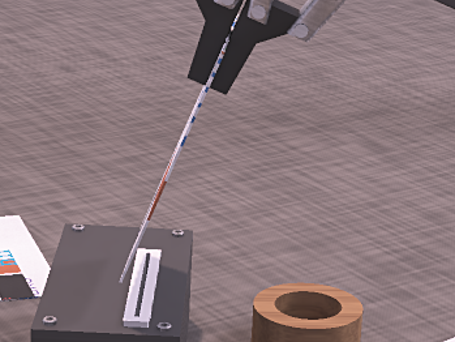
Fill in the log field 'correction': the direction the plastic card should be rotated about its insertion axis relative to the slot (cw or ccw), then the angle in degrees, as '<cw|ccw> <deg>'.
ccw 4
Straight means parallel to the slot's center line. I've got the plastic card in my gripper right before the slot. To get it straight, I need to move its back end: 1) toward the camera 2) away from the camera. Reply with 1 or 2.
2
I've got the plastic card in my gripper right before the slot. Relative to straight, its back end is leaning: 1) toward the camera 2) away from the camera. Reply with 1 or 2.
1
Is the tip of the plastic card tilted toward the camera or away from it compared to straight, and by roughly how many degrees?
Away from the camera, 2°
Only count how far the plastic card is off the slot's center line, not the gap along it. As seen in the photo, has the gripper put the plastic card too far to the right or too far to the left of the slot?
It has put it too far to the left.
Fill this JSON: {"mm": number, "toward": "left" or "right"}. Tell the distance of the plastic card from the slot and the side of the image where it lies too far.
{"mm": 4.2, "toward": "left"}
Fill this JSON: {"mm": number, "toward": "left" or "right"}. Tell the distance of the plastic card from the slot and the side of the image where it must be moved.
{"mm": 4.2, "toward": "right"}
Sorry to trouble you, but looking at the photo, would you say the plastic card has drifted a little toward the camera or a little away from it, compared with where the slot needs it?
away
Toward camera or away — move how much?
2.5 mm toward the camera.
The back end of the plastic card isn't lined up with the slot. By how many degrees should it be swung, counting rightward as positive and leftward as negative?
-20°
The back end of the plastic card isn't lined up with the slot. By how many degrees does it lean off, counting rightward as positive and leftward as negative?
+20°
